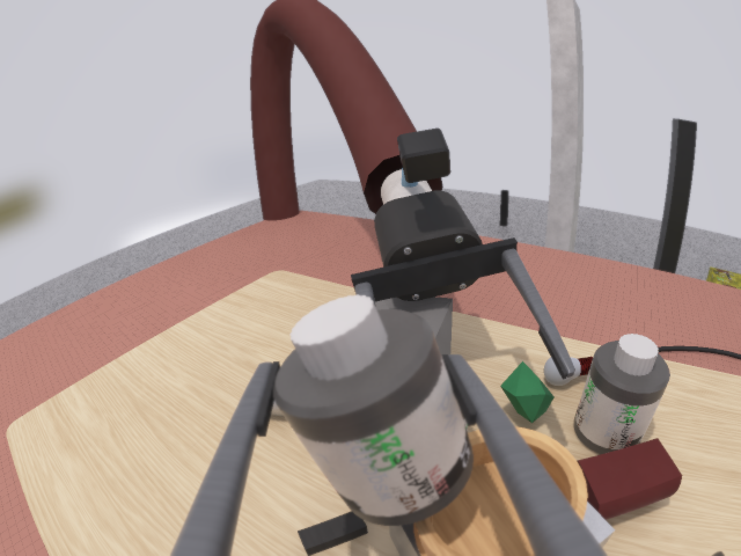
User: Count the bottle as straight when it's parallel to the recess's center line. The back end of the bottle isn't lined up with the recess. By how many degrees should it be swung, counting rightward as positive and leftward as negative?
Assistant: +9°
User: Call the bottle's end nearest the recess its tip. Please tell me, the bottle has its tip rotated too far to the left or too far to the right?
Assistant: Too far to the right.
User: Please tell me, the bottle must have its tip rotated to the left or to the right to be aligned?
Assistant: To the left.
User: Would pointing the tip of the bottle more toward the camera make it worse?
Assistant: Yes
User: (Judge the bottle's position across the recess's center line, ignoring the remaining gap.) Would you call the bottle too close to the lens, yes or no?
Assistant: No
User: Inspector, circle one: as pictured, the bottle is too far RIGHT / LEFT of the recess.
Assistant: Left
